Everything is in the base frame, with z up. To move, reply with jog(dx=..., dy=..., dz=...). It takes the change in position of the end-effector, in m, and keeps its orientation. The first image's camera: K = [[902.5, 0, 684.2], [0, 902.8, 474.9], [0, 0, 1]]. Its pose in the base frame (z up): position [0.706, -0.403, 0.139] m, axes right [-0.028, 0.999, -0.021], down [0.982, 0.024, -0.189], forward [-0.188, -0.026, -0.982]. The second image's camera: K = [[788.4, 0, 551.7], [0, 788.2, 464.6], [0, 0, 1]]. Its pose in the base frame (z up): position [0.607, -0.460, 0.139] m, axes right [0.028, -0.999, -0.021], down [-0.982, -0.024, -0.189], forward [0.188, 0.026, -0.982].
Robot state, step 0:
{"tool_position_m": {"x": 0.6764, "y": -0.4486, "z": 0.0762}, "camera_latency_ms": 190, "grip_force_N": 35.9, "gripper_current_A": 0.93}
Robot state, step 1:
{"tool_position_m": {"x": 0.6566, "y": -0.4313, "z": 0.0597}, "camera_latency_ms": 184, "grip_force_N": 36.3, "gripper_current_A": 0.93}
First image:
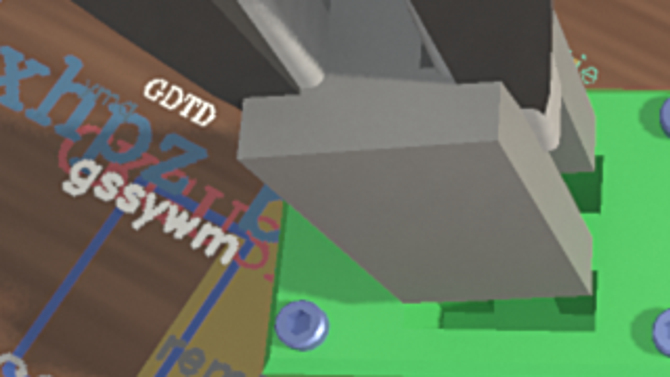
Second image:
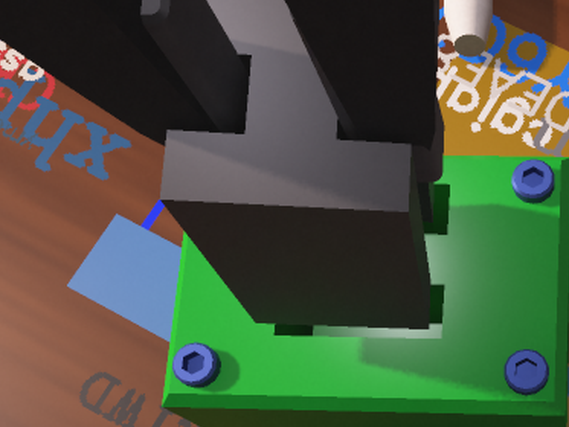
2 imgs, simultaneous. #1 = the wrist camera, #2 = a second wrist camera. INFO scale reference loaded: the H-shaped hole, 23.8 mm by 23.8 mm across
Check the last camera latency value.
184 ms
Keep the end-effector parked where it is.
jog(dx=0.0000, dy=0.0000, dz=0.0000)
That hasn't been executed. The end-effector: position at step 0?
{"x": 0.6764, "y": -0.4486, "z": 0.0762}
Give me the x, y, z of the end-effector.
{"x": 0.6566, "y": -0.4313, "z": 0.0597}
